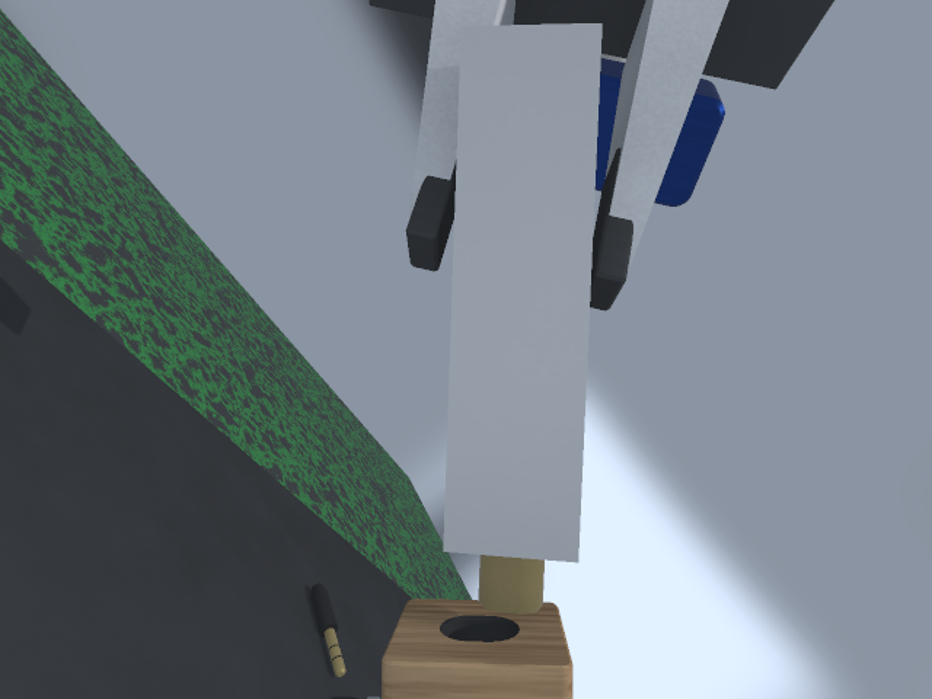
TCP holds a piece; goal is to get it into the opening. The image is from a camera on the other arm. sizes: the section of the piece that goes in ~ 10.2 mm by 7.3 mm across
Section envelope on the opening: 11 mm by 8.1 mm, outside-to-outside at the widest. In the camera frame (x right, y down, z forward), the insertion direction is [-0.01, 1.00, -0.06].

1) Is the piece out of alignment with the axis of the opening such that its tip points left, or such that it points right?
Left

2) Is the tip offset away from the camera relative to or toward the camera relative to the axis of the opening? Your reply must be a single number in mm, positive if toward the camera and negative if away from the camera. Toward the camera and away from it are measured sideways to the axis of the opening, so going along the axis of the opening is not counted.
-3.1

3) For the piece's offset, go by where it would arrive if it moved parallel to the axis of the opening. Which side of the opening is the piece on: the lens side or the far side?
the far side

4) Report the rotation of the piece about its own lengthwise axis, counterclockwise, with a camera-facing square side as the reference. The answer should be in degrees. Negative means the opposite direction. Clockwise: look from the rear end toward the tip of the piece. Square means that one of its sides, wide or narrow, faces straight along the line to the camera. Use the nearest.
-2

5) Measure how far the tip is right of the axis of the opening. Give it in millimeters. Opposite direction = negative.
4.7

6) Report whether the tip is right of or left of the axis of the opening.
Right

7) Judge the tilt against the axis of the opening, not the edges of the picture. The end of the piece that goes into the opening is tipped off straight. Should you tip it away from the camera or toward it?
toward

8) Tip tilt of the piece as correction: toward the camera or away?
As correction, the tip should be tilted 6° toward the camera.
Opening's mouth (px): (479, 627)
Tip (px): (510, 602)
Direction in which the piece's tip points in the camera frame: [-0.04, 1.00, 0.04]
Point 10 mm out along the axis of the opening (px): (480, 560)
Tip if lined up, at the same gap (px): (479, 609)
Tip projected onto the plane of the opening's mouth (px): (510, 620)
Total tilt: 6 deg
